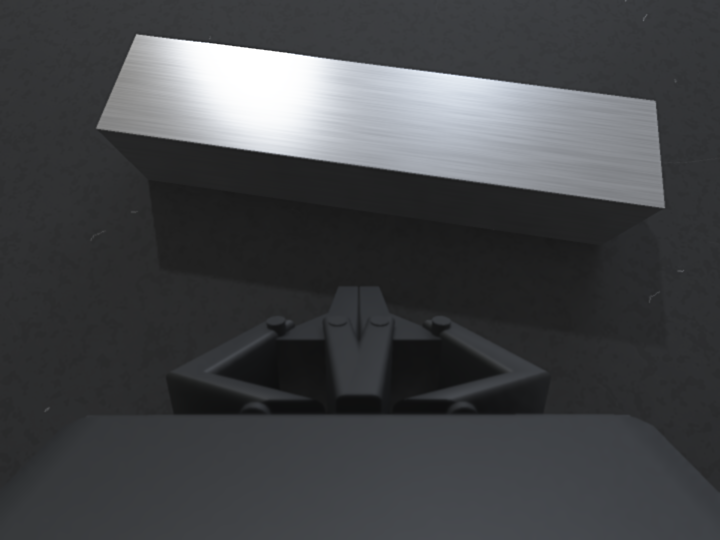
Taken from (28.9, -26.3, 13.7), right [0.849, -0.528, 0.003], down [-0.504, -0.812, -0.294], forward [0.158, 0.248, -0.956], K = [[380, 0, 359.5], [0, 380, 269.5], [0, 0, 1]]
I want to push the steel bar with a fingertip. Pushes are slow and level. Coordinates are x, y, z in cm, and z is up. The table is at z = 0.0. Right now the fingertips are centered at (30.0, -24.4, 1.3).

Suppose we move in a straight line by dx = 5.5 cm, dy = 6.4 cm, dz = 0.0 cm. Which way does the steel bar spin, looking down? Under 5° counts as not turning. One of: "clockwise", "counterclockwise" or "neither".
counterclockwise

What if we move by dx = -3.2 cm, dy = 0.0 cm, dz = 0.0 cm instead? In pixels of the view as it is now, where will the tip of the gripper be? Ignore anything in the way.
(273, 371)
